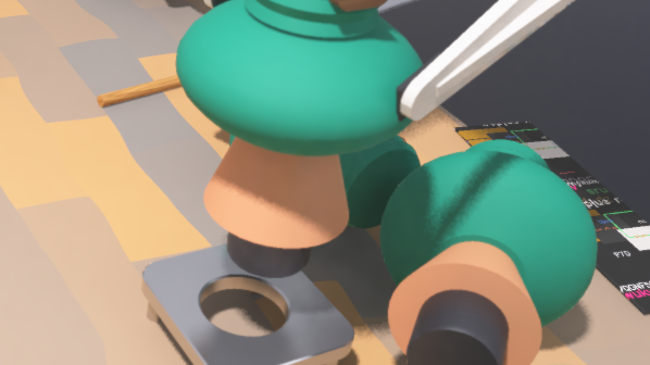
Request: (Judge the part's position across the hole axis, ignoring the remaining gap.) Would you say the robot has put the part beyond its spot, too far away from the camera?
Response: Yes
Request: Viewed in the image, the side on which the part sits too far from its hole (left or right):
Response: Right
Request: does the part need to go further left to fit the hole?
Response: yes
